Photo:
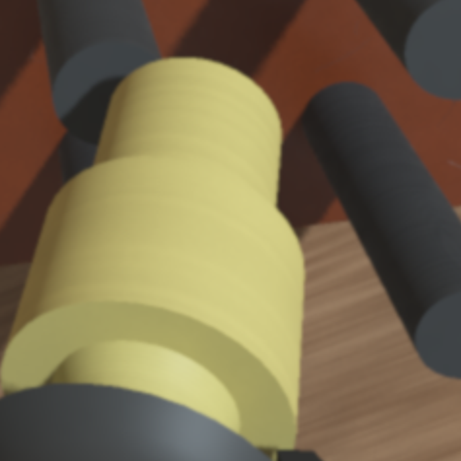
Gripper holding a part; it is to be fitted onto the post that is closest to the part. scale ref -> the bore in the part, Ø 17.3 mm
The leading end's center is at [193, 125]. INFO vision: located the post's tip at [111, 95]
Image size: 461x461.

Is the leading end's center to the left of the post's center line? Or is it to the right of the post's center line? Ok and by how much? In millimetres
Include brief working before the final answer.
Leading end at [193, 125], post at [111, 95]
Gap along the axis ≈ 9.0 mm
Pushed straight on, it lands at [181, 92]
Its miss has a component of 67.5 px to the right
Scale that way ≈ 7.19 px/mm
Offset = 67.5 / 7.19 = 9.4 mm
Final answer: right, 9.4 mm

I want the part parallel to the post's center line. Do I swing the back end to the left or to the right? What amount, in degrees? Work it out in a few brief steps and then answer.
Leading end at [193, 125]
30 mm back along its center line: [163, 297]
If it were straight, that would be at [244, 268]
The difference has a component of 86.3 px to the left
At about 9.07 px/mm, that's 86.3 / 9.07 = 9.5 mm
Its back end leans asin(9.5 / 30) = 18° that way, so its leading end points to the right
Final answer: right, 18 deg

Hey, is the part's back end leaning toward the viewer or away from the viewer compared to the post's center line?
away

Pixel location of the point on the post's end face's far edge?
[127, 144]

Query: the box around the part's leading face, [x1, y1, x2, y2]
[109, 56, 280, 191]

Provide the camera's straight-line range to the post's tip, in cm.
17.5 cm

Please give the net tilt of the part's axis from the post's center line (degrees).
19 deg
